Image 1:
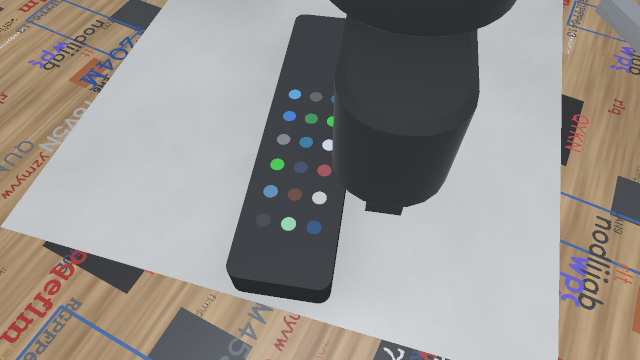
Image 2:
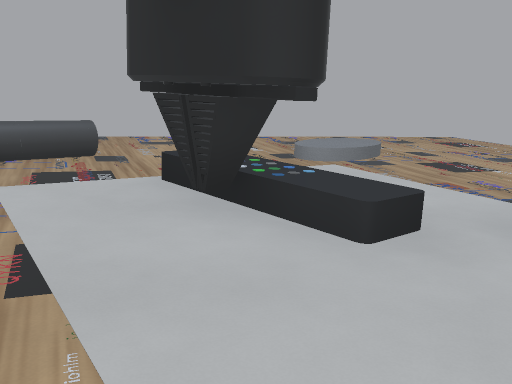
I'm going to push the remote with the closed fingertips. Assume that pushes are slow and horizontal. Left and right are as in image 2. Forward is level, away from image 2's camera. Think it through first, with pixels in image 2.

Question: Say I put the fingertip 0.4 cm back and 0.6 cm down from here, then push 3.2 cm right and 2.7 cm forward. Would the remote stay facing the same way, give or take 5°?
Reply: Center of mass: [269, 183]
Path: [210, 199] to [268, 191]
The line of the push goes through the center of mass.
That leaves almost no lever to turn it.
Answer: Yes
